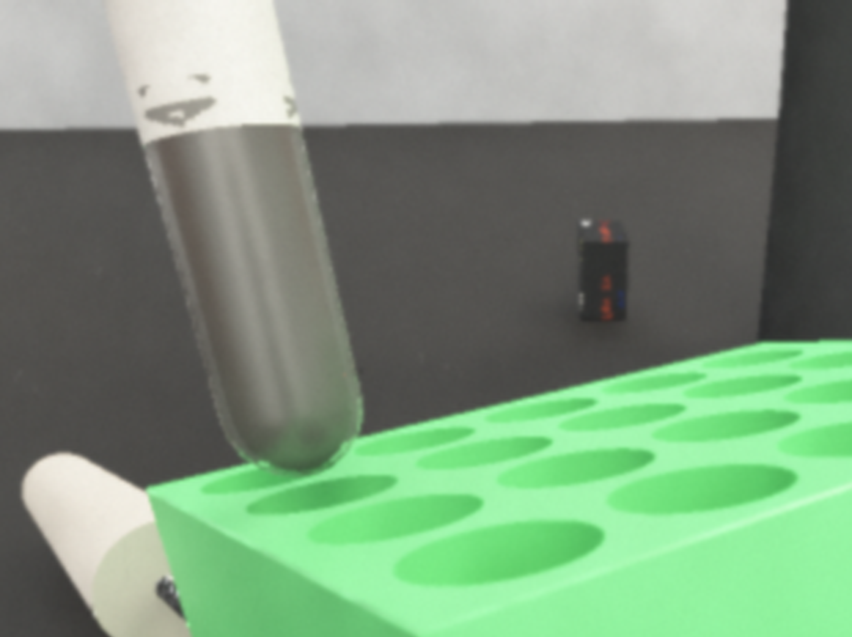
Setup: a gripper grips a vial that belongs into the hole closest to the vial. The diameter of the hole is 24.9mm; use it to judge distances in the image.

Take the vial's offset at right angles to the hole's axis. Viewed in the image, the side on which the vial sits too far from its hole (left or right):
Left
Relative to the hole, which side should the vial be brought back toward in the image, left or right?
Right
